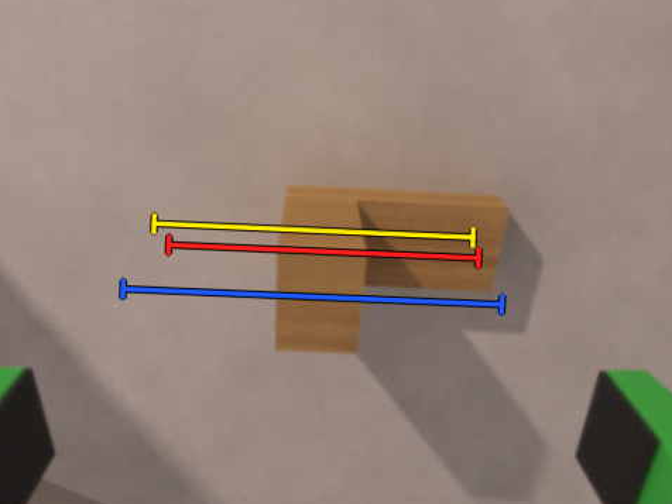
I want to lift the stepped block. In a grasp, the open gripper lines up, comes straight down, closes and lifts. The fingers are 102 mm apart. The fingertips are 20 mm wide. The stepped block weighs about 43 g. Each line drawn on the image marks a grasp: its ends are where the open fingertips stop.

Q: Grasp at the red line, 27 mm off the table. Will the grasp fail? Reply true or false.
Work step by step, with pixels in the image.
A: Open fingertips: (168, 244) and (478, 258)
Way in: clear.
The fingers overlap it by 36 mm from their tips.
Width at the pads: 23 mm
Once gripped, the pads press on it head-on.
Weight: about 43 g
Center of mass: (357, 253), 13 mm horizontally from the middle of where it's gripped
The pads can hold that.
Answer: false
